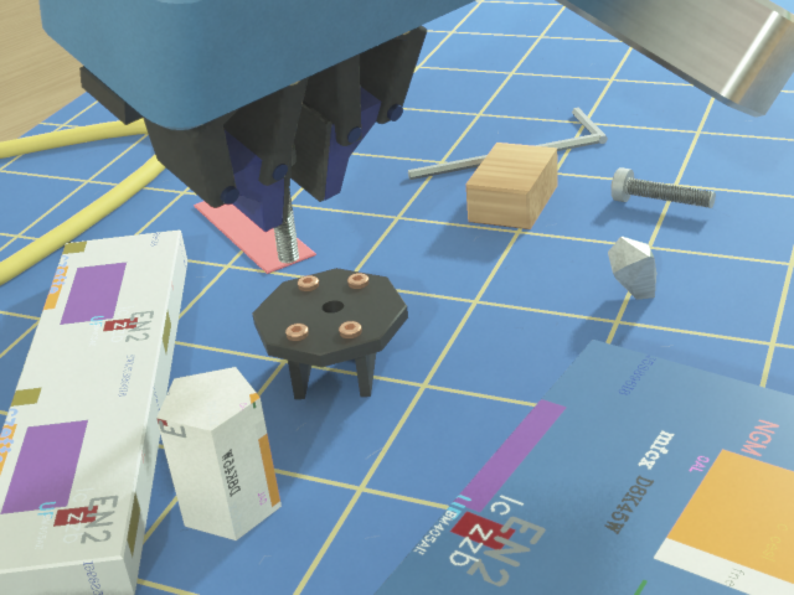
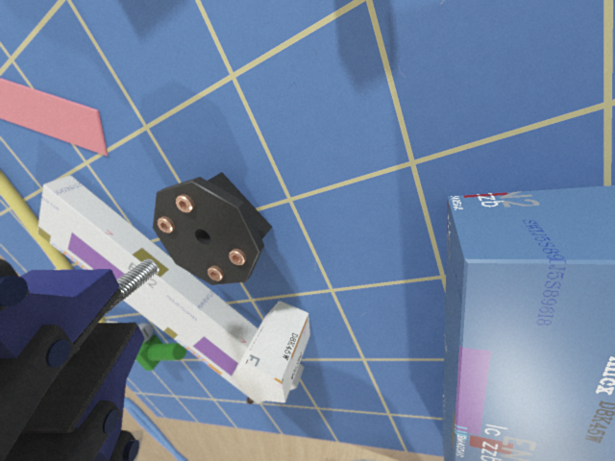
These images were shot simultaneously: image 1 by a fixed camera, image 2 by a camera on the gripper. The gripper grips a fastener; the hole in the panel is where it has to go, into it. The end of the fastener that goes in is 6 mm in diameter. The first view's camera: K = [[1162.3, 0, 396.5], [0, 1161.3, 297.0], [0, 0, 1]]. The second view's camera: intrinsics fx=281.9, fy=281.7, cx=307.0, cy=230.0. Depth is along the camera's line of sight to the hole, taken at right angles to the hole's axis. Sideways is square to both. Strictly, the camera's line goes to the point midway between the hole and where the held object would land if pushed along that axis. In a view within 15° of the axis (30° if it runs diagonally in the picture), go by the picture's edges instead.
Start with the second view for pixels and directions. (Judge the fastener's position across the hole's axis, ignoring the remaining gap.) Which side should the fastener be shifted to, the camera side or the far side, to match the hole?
The camera side, 11.1 mm.
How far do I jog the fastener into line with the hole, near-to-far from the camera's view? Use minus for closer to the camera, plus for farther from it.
-11.1 mm
